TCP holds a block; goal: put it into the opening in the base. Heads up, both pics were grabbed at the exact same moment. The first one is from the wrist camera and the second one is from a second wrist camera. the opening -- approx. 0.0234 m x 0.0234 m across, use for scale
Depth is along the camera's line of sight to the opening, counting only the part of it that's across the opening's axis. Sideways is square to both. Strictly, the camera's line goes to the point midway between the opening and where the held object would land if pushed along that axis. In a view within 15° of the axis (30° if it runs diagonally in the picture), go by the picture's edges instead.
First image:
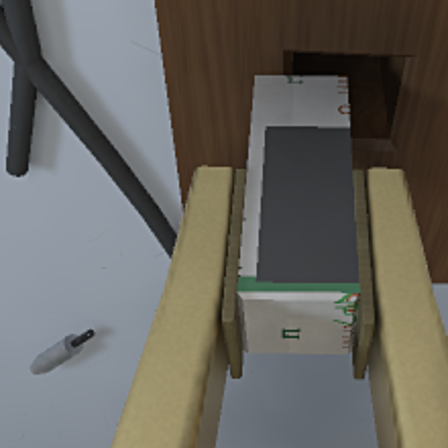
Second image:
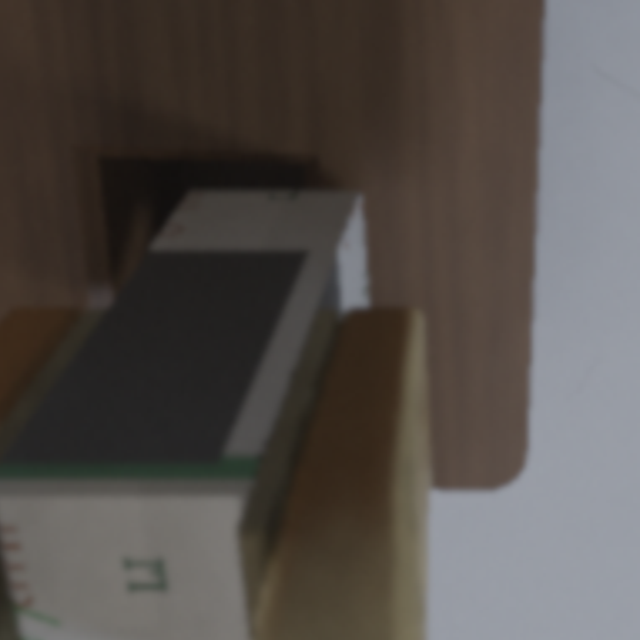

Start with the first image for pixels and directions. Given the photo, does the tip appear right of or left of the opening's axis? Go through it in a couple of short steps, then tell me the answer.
Tip at (300, 108), opening at (344, 104)
Gap along the axis ≈ 1.1 mm
Pushed straight in, it lands at (300, 104)
Its miss has a component of 44.1 px left
Scale that way ≈ 4.62 px/mm
Offset = 44.1 / 4.62 = 9.5 mm
Final answer: left
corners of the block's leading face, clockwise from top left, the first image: (259, 76), (342, 77), (338, 137), (262, 136)
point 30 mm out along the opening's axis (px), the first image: (351, 210)
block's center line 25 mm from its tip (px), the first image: (299, 195)
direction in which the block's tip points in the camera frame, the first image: [0.00, -0.76, 0.65]
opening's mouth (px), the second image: (203, 260)
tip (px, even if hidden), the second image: (284, 263)
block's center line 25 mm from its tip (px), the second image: (230, 381)
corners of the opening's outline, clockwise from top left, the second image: (90, 162), (301, 170), (308, 351), (110, 344)
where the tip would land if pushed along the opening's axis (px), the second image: (286, 258)

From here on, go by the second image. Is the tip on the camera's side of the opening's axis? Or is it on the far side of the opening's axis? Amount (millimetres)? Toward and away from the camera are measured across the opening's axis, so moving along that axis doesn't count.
4.9 mm to the camera's side

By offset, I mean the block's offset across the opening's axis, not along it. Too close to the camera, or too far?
Too close.
